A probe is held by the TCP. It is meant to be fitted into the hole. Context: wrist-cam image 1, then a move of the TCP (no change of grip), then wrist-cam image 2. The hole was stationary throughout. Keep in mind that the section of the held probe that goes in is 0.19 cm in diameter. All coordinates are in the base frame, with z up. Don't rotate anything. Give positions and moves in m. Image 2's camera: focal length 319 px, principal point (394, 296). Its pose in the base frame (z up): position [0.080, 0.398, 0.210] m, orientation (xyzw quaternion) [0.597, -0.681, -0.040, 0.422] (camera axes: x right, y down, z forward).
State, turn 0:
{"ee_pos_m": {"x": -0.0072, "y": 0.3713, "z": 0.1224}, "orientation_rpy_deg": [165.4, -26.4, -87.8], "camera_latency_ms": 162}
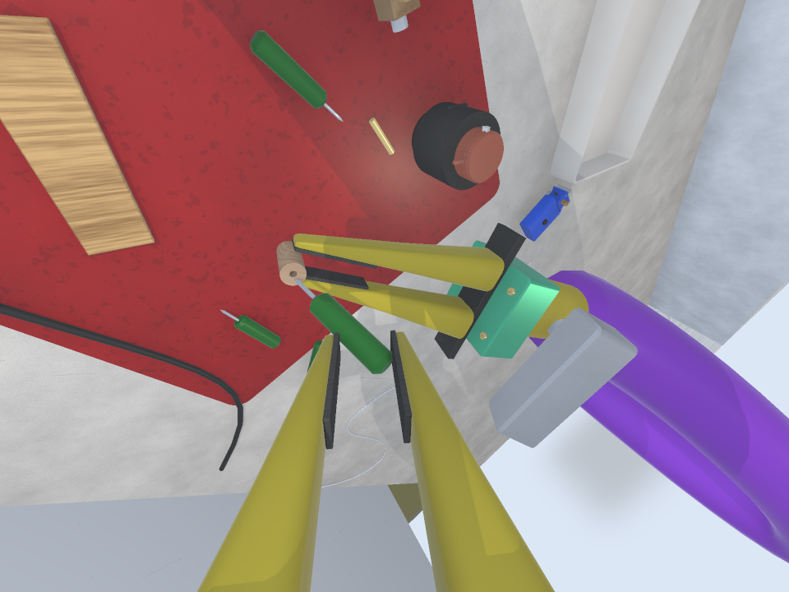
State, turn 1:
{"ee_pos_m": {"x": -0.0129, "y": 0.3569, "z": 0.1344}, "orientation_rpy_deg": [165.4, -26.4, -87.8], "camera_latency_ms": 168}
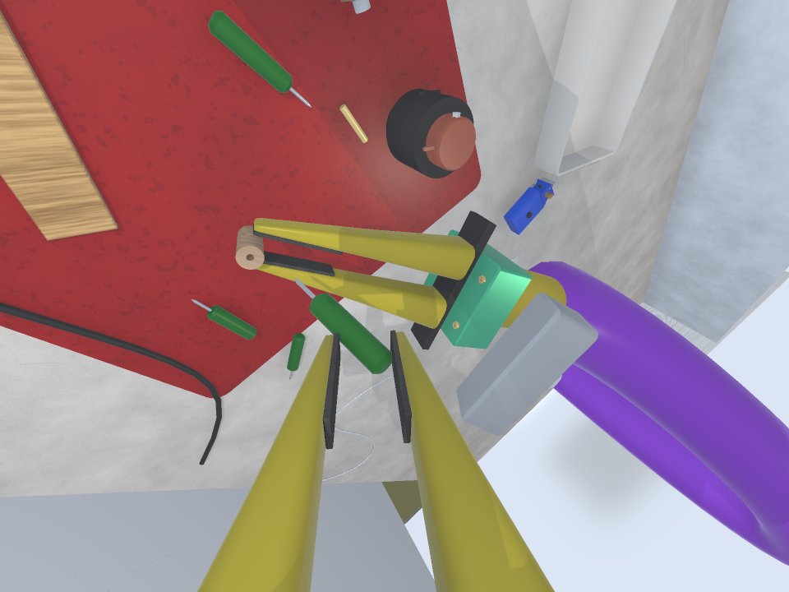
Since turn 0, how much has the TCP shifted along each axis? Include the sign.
{"x": -0.0057, "y": -0.0144, "z": 0.0120}
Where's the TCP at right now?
{"x": -0.0129, "y": 0.3569, "z": 0.1344}
